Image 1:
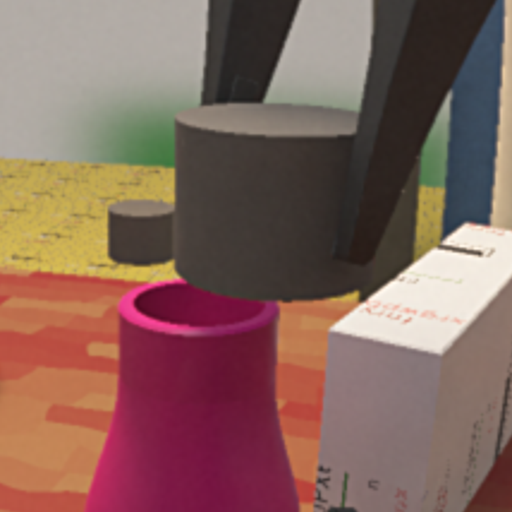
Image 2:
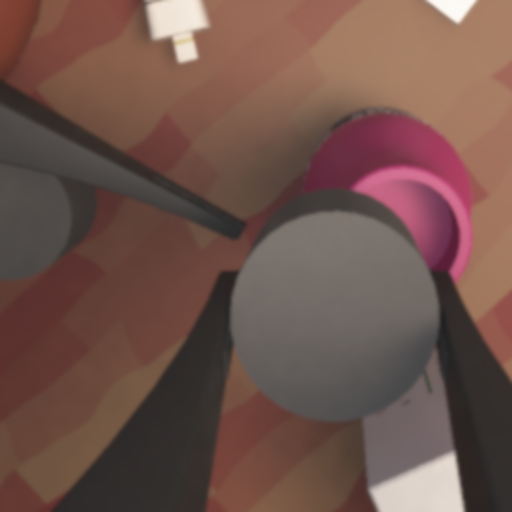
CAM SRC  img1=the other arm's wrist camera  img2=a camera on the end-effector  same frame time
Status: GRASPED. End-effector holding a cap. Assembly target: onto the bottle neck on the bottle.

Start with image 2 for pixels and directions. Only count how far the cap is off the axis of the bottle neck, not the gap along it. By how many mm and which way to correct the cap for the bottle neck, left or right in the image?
13 mm right
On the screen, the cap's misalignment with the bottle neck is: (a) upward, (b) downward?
(b) downward
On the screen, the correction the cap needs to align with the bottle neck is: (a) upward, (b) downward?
(a) upward
